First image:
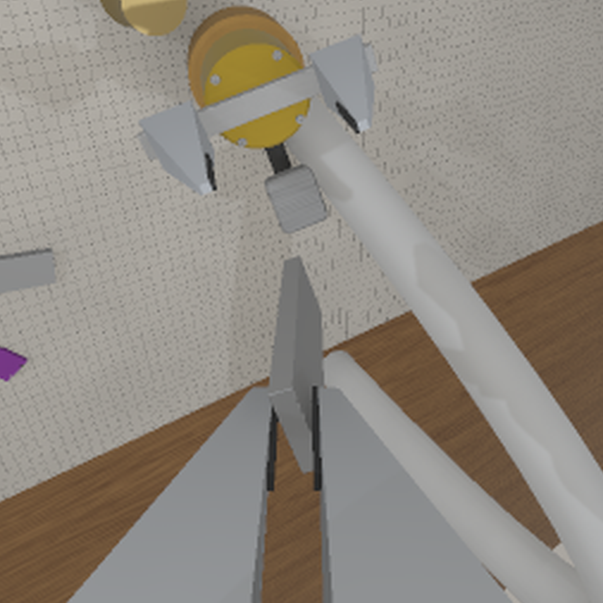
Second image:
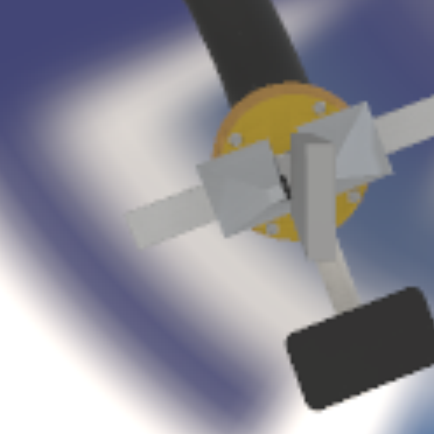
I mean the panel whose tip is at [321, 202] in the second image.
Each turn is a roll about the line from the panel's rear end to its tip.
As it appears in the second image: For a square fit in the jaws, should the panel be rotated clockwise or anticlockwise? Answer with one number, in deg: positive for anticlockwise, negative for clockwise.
21
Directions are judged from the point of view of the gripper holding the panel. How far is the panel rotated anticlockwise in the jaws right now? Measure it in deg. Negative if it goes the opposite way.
21
